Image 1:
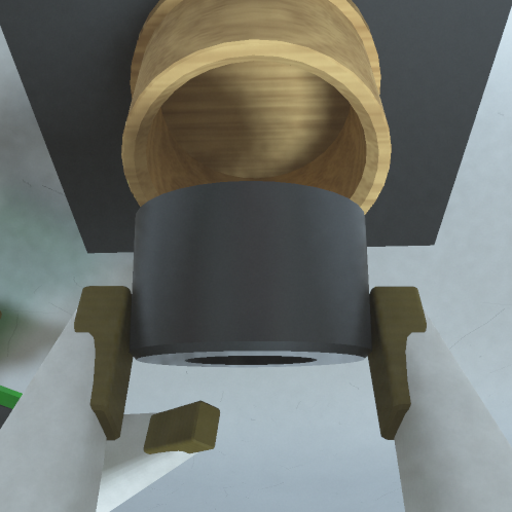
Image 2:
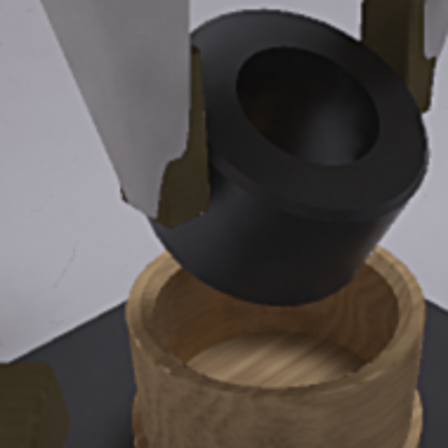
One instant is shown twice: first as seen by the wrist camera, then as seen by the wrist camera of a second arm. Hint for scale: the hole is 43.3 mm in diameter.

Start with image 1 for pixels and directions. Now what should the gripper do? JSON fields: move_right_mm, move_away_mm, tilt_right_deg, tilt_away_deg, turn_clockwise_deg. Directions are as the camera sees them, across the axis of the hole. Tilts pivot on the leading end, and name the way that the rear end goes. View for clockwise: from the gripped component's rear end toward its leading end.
{"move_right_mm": 1.2, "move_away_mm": 2.5, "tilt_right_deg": 0, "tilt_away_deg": -28, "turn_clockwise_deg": 0}
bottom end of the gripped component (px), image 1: (250, 225)
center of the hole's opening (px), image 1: (256, 171)
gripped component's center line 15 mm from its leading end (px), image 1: (250, 312)
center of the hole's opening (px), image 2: (276, 296)
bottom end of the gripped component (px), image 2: (260, 204)
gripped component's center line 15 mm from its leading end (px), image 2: (290, 142)
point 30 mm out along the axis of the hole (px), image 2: (275, 135)
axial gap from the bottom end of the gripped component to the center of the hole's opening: 17.7 mm
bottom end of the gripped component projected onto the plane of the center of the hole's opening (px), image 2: (262, 293)
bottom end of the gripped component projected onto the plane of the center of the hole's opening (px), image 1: (250, 161)

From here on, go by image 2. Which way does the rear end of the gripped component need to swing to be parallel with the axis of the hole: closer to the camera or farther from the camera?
farther

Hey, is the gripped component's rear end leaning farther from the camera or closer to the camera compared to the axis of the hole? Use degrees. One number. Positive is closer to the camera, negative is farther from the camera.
21
